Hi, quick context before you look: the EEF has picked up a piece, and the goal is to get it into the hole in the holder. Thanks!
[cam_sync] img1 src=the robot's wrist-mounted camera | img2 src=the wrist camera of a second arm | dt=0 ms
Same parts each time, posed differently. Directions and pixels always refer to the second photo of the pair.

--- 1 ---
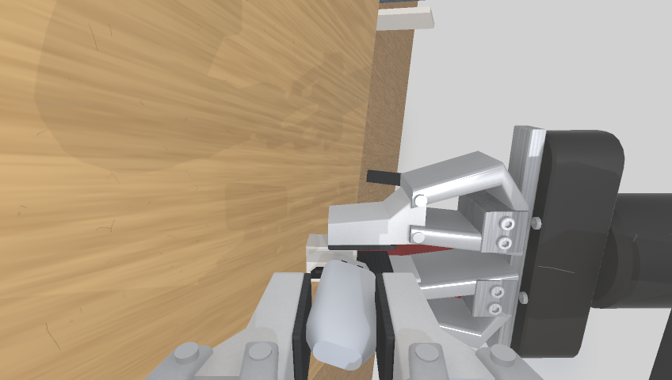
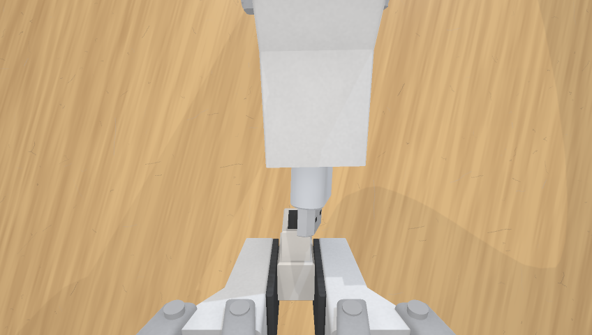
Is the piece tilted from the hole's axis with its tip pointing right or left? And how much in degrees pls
left, 1.8°
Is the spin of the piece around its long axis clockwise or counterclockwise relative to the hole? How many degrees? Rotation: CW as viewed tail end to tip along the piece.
clockwise, 16.5°
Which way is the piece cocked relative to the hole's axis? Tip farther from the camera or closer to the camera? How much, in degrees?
closer, 3.5°
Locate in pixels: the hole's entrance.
[295, 218]

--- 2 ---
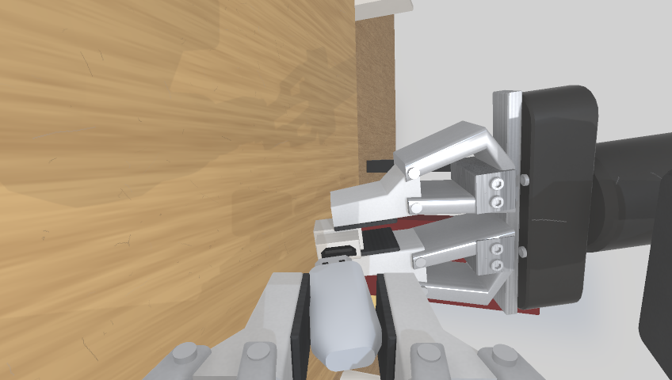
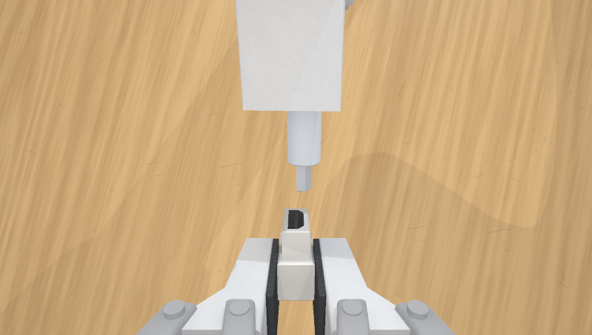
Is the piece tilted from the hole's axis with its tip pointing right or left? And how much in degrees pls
right, 0.3°
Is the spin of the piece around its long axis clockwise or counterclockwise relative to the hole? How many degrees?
clockwise, 1.7°
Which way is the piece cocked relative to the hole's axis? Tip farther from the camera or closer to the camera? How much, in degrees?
farther, 6.5°
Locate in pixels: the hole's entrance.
[295, 218]

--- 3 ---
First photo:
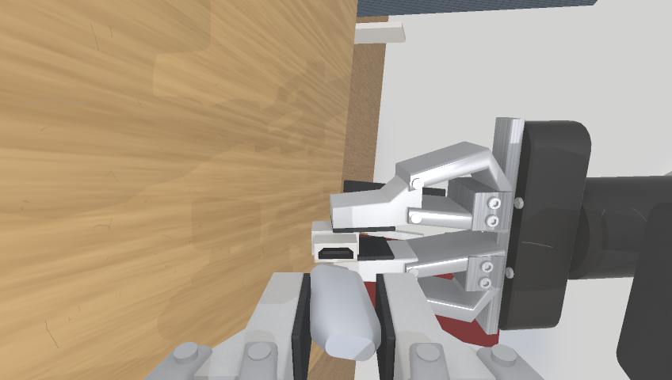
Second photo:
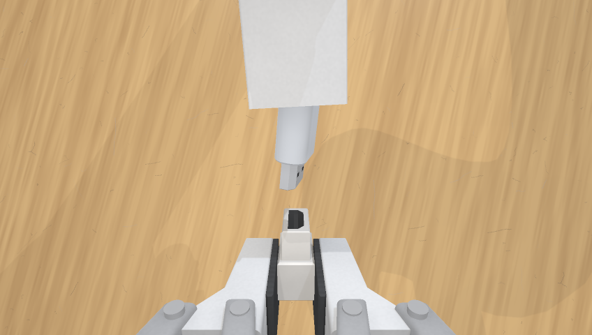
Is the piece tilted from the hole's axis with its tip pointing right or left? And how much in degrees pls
left, 5.5°
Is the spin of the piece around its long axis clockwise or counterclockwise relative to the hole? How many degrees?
clockwise, 14.6°
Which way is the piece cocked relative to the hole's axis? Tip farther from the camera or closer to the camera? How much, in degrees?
farther, 4.3°
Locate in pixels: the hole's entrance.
[295, 218]
